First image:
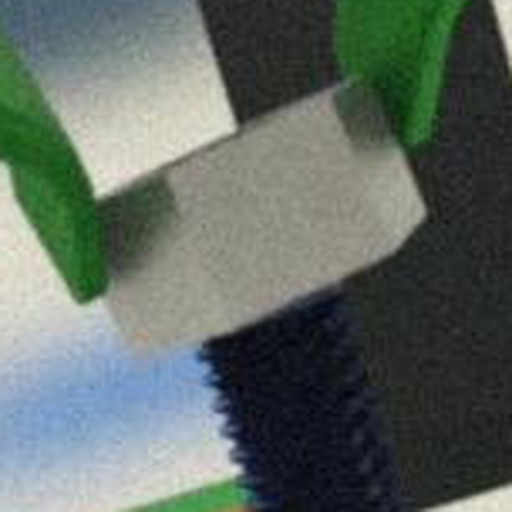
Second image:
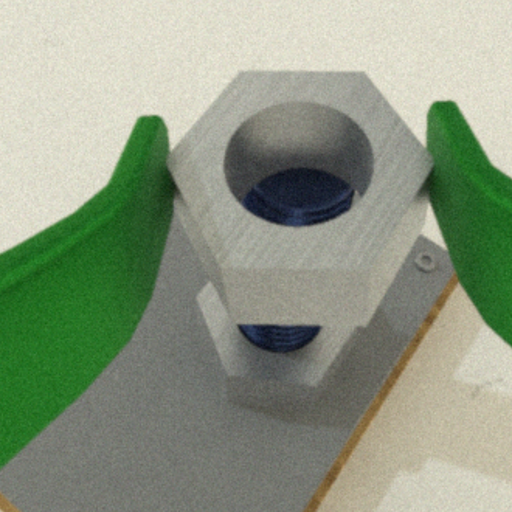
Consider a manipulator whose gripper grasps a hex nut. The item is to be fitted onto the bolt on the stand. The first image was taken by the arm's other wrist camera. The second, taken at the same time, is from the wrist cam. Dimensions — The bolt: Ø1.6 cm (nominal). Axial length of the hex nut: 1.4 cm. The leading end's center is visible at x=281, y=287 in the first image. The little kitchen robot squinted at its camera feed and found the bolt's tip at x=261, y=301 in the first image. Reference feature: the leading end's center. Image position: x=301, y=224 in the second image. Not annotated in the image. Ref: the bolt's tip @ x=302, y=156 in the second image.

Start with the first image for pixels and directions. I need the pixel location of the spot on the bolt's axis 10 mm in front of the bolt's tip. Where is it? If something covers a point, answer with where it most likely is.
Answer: x=228, y=198
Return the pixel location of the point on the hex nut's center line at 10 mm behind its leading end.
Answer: x=234, y=181
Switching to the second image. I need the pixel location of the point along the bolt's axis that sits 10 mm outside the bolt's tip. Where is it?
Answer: x=310, y=110
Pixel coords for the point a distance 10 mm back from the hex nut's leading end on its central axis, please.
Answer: x=299, y=178
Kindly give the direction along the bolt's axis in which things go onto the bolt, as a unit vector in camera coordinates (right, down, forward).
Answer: [-0.07, 0.65, 0.76]
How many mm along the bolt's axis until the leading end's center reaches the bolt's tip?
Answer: 1.8 mm
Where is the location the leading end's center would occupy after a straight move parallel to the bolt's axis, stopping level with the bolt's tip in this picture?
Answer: x=300, y=231
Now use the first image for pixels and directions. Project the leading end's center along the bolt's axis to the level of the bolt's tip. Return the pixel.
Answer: x=287, y=306
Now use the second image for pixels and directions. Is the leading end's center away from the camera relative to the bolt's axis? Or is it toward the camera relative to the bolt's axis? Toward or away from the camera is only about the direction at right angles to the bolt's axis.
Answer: toward
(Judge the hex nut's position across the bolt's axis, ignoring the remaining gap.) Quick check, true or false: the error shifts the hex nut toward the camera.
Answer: True
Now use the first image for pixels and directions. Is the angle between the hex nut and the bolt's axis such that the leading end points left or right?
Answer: right
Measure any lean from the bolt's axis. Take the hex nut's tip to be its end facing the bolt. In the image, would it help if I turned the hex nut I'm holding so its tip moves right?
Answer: No
